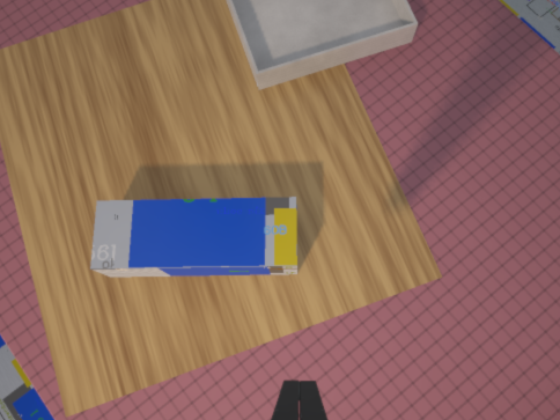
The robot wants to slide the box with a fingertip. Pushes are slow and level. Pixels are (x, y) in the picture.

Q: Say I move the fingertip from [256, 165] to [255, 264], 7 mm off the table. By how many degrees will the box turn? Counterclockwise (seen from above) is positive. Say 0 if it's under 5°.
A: -38
